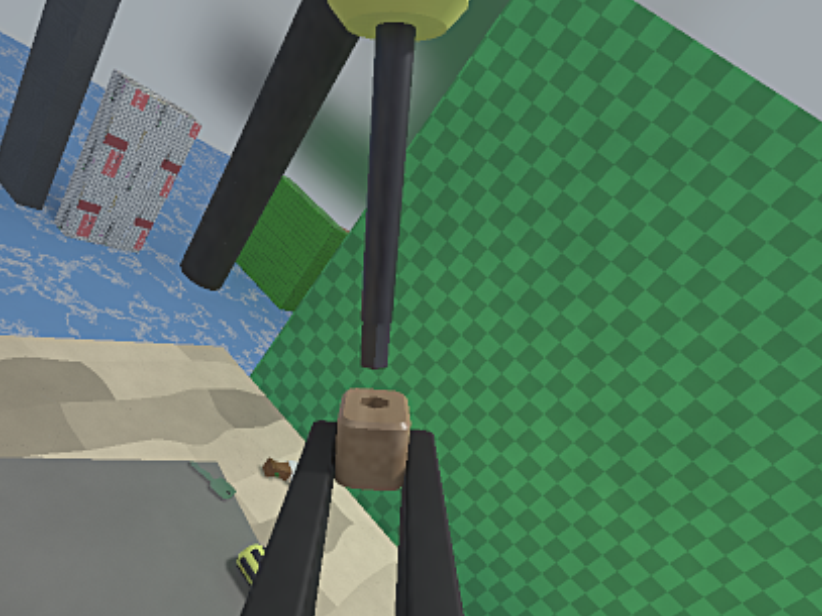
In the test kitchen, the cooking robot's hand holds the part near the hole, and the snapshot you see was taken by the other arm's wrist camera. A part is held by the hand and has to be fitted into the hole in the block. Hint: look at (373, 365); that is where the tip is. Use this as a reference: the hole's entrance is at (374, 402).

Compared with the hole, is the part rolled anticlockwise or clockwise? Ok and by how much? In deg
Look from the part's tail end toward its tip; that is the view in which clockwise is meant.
Can't tell exactly from this view: probably between 21° clockwise and 10° anticlockwise. I'd look again from closer, or from another side.

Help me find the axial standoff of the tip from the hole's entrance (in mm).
9.0

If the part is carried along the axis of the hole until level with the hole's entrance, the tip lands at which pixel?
(370, 403)

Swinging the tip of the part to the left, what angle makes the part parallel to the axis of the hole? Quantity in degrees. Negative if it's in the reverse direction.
1

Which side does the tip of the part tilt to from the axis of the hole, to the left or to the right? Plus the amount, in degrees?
1° right

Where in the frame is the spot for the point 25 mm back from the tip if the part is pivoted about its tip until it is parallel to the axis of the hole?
(383, 244)

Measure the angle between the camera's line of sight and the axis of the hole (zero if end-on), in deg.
69

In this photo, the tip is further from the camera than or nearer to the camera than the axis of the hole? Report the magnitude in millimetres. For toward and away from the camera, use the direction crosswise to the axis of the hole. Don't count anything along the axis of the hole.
0.6 mm nearer

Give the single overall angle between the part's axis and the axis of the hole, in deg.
1

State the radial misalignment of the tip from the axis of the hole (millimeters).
1.2
